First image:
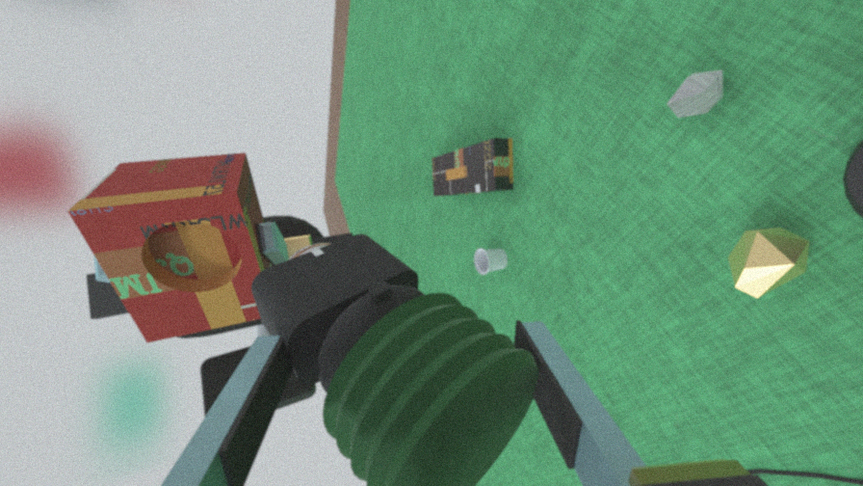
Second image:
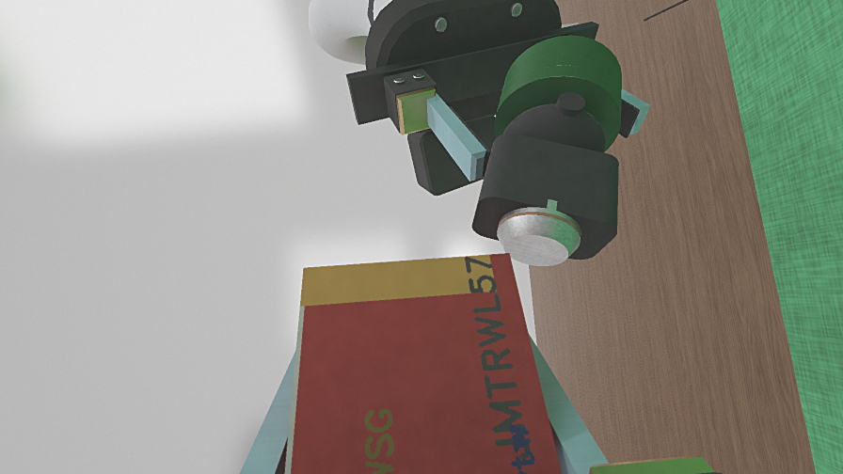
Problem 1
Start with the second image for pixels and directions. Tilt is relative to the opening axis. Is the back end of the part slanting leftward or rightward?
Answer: It slants rightward.
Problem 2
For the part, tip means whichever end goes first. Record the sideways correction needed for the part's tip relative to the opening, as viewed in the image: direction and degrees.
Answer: Right, 20.7°
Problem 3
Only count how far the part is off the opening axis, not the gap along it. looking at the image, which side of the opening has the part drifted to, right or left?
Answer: right
